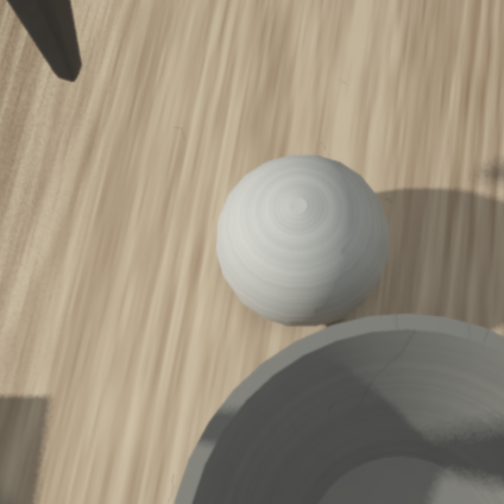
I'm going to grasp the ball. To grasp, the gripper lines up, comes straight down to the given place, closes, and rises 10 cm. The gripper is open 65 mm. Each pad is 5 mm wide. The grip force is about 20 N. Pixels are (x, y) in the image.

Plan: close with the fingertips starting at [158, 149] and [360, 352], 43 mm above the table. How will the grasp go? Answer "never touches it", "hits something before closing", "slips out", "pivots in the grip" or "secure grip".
never touches it
